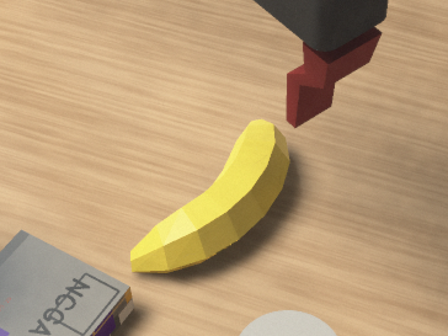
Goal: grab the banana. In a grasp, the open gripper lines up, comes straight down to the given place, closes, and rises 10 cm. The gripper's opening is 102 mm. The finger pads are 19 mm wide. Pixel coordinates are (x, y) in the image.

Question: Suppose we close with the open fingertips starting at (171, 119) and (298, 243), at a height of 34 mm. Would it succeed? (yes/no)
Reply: no
